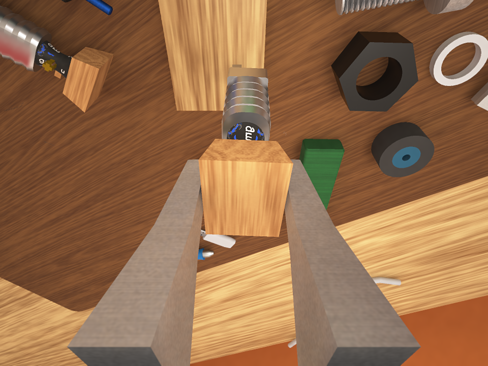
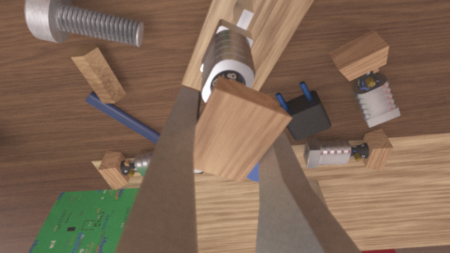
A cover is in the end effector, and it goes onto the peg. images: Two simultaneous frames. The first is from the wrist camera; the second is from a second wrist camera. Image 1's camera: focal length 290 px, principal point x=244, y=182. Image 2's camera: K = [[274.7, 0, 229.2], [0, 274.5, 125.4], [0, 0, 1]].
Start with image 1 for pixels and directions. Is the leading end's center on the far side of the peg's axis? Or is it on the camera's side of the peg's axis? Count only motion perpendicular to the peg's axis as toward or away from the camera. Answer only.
Camera's side
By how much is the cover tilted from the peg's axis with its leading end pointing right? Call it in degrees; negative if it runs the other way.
1
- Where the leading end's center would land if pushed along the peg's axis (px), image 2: x=225, y=36
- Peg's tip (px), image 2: x=243, y=23
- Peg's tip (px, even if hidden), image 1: x=236, y=101
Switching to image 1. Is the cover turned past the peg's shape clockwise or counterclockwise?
clockwise
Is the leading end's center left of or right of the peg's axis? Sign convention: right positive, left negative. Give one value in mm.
5.1
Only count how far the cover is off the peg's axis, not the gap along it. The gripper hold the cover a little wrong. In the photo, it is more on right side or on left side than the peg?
Right side
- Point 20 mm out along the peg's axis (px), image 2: x=245, y=40
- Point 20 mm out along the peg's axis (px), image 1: x=235, y=121
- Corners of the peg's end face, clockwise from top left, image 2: x=244, y=9, x=254, y=13, x=243, y=36, x=233, y=32
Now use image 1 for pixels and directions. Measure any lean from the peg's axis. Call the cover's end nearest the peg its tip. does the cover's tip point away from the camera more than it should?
no
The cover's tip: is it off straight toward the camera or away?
Toward, by 2°.
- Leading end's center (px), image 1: x=246, y=93
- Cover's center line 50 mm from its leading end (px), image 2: x=228, y=110
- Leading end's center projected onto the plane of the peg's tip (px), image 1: x=246, y=82
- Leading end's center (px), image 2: x=225, y=47
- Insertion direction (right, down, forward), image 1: [0.00, -0.67, 0.75]
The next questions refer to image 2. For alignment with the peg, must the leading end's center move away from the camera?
No
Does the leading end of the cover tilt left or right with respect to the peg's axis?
Left
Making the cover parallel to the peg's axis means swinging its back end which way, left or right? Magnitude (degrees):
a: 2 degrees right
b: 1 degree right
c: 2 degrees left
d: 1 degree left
c
